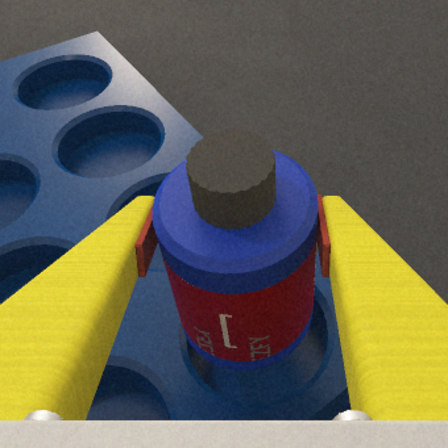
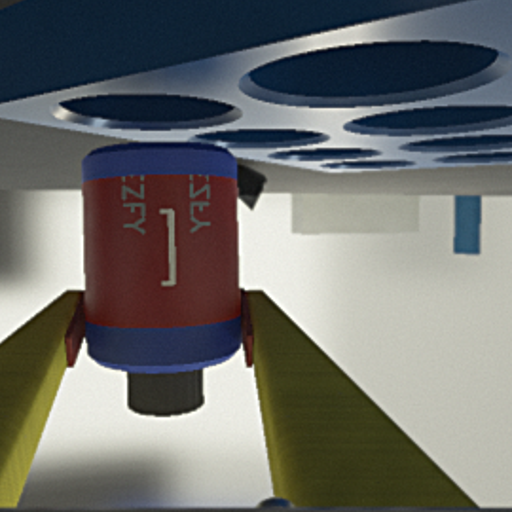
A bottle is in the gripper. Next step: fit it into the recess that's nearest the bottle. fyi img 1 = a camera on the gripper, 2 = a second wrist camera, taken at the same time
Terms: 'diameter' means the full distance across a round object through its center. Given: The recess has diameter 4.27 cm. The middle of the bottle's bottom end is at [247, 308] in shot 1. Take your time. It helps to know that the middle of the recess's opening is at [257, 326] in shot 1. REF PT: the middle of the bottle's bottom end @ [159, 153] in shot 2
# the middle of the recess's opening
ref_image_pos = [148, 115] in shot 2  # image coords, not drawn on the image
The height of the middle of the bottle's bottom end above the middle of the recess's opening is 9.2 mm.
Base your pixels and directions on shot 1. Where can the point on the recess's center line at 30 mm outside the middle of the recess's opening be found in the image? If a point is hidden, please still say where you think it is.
[255, 267]

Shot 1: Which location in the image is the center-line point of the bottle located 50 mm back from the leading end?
[234, 195]

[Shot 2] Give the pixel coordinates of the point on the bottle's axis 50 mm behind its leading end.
[164, 355]

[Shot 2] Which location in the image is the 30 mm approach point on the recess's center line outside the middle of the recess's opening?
[148, 237]

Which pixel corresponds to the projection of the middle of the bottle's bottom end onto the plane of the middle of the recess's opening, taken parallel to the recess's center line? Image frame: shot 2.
[159, 115]

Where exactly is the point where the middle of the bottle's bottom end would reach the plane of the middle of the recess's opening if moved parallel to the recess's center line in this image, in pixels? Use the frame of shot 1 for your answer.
[248, 324]

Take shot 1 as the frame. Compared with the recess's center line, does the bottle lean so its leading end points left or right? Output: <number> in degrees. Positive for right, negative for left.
2

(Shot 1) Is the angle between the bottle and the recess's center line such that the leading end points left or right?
right

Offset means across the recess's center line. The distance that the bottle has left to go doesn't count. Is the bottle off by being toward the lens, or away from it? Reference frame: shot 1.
Away from the lens, 0.9 mm.

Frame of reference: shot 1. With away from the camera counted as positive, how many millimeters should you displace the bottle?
-0.9 mm

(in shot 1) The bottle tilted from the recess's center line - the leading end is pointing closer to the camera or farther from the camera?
farther
